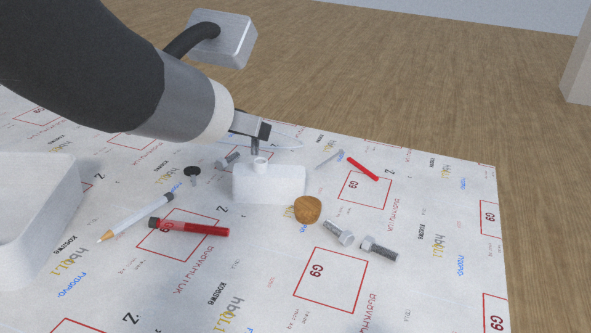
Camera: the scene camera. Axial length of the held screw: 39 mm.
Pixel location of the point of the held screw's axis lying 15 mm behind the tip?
[255, 142]

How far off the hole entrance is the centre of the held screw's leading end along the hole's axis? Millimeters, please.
5.2 mm

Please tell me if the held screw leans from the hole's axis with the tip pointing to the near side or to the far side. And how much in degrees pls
Unclear from this view: probably between 27° to the near side and 2° to the far side. A closer look or another angle would help.

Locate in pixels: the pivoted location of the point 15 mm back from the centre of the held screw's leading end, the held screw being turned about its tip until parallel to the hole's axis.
[255, 142]

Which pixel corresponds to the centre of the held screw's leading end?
[254, 154]

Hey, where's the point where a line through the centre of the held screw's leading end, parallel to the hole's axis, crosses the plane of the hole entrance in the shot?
[254, 158]

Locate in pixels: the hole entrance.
[260, 160]

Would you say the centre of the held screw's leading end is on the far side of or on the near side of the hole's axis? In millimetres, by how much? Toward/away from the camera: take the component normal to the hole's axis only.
Can't tell exactly from this view: somewhere between 0.0 mm and 10.0 mm to the far side. A closer look or another angle would help.

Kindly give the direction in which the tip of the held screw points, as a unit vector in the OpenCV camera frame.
[-0.07, 0.88, 0.47]

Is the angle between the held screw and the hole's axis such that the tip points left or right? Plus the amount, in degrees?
Left, 1°
